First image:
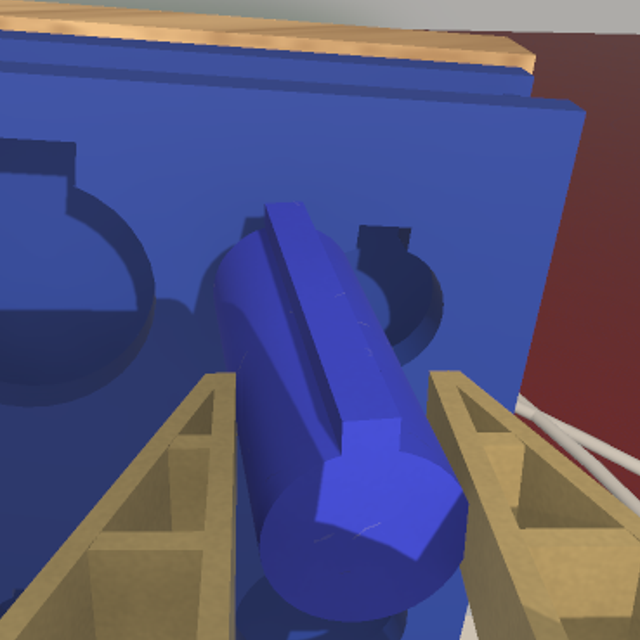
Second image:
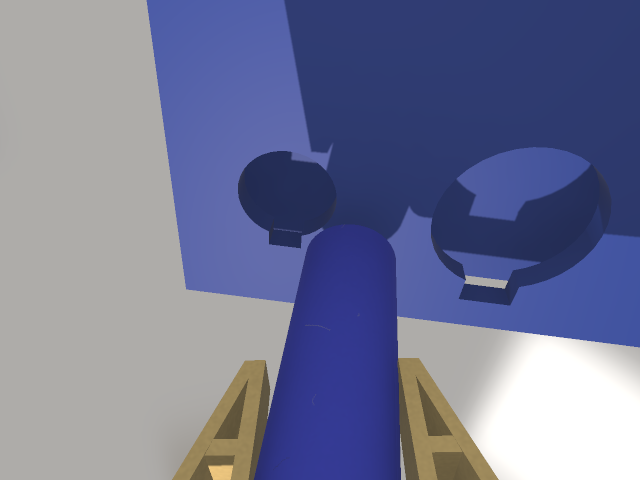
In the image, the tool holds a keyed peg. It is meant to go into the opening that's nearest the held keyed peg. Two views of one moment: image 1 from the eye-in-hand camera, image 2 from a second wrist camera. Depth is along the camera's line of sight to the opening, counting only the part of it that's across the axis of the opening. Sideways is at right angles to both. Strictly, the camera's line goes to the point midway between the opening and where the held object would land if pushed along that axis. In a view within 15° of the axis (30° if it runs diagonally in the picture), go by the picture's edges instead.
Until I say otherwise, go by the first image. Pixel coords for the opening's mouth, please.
(371, 312)
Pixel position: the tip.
(283, 289)
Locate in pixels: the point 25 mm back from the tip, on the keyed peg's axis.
(311, 374)
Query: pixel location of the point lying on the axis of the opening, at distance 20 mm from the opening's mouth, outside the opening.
(399, 374)
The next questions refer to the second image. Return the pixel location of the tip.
(350, 261)
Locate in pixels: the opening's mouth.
(287, 196)
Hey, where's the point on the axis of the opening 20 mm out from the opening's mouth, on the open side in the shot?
(272, 246)
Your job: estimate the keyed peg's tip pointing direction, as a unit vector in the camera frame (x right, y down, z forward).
[0.10, -0.60, 0.79]
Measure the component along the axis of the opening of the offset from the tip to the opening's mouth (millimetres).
11 mm
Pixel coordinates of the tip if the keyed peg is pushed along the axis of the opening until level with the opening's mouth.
(352, 234)
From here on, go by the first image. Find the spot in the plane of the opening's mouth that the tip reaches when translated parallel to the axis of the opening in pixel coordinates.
(275, 259)
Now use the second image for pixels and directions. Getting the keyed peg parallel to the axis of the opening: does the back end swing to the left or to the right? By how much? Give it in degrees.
right, 1 degree
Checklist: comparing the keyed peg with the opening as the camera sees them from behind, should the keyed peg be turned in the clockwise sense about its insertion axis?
Yes
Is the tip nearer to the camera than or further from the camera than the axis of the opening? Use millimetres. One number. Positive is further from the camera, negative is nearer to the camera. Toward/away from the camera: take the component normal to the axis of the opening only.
8
